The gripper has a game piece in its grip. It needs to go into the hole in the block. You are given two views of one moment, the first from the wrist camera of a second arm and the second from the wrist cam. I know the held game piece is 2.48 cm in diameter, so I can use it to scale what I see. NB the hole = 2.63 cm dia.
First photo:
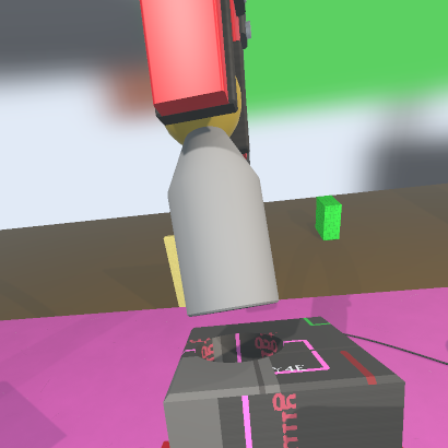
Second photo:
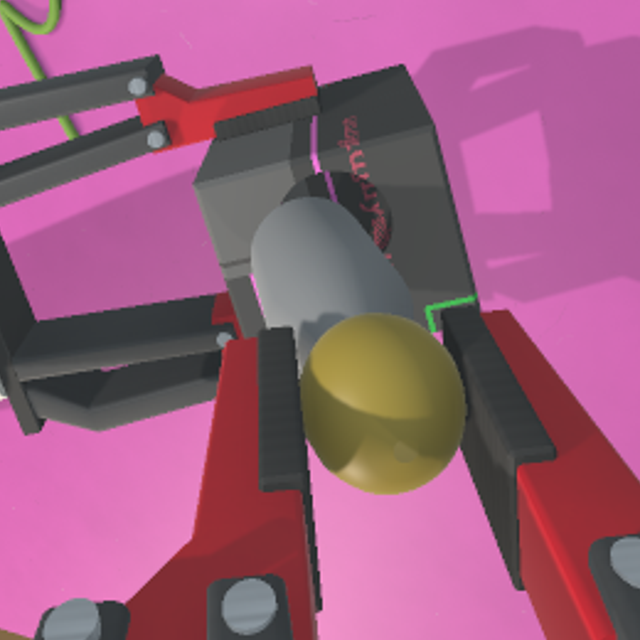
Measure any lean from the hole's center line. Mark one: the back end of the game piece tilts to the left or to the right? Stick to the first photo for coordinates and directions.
left

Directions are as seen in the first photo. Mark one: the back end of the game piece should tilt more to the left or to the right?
right

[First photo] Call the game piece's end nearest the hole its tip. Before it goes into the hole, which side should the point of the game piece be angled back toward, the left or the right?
It should be angled back toward the left.

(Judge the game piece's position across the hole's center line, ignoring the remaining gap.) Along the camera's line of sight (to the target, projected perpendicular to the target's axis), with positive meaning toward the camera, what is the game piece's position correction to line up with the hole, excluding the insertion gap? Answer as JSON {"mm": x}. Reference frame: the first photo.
{"mm": -5.7}

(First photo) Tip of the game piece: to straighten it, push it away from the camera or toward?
Away

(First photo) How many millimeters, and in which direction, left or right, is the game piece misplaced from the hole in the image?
0.7 mm, left

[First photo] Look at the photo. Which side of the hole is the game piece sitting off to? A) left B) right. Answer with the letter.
A
